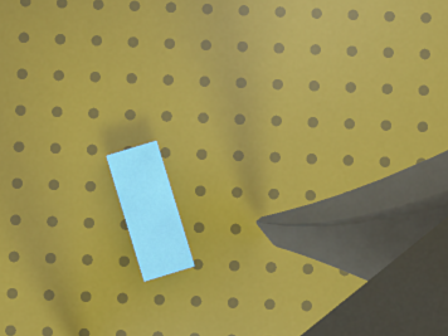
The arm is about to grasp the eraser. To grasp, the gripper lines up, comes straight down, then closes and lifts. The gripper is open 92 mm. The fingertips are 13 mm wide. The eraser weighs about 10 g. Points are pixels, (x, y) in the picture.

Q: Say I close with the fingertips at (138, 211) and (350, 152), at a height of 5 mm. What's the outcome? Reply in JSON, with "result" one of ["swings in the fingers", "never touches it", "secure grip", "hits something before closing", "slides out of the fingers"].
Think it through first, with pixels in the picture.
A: Way in: a finger hits the eraser at (138, 225).
Answer: {"result": "hits something before closing"}
